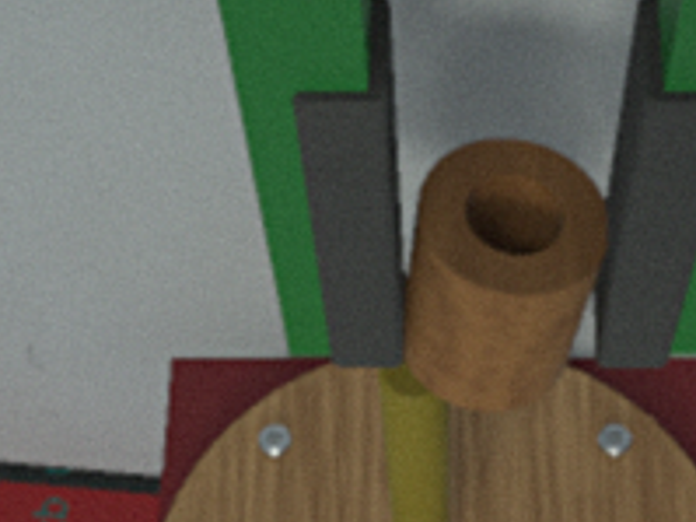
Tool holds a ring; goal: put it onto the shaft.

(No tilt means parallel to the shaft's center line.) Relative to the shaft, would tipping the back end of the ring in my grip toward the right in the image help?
No
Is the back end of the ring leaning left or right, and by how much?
Right, 7.2°
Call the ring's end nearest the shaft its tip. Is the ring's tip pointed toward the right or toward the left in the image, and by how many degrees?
Toward the left, 7.2°
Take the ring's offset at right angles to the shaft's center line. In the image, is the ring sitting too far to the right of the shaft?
Yes
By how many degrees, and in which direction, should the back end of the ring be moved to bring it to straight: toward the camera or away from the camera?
2.4°, toward the camera
